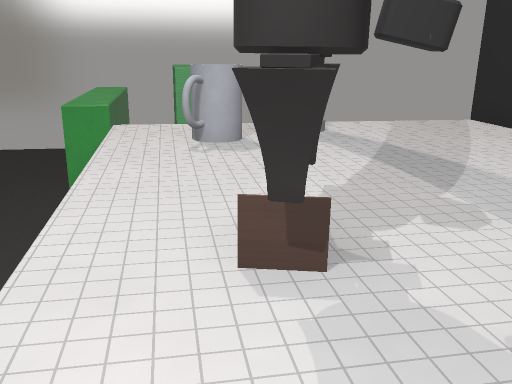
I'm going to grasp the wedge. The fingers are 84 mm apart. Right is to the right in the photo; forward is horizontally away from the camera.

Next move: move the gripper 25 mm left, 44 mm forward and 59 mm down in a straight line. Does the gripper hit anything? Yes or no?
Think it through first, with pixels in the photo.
Path of the gripper's tip: (295, 180) to (252, 244)
Height above the table: 46 mm to -13 mm
After 31 mm, a finger hits the wedge at (245, 195).
Answer: Yes
